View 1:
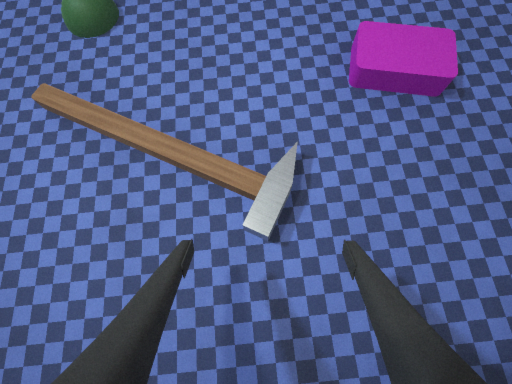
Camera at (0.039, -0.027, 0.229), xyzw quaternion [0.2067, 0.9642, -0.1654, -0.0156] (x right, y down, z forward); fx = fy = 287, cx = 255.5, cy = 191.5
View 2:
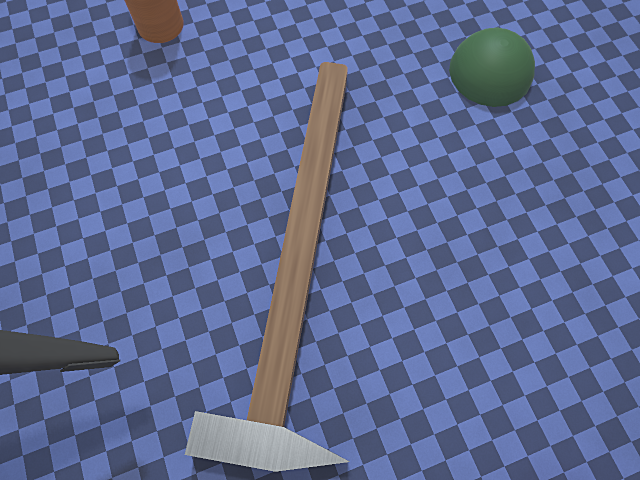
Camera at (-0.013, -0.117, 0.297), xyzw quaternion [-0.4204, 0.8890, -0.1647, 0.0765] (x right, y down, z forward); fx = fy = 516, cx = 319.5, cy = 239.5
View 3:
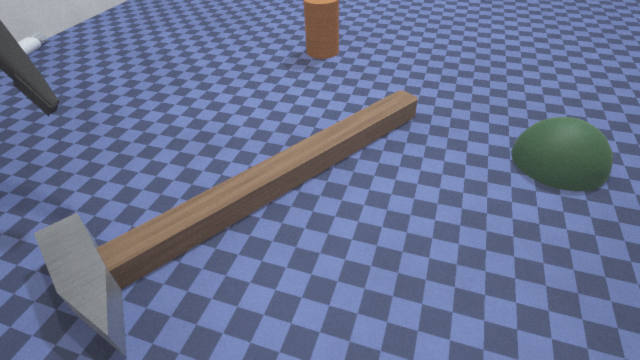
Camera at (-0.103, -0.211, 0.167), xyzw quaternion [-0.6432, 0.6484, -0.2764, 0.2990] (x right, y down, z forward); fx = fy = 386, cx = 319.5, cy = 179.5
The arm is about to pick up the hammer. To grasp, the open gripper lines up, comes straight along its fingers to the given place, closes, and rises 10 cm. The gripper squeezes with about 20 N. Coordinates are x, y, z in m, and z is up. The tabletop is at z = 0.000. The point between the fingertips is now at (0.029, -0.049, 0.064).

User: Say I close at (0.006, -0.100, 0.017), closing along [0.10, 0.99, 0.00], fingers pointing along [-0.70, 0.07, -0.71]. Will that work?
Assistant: No.
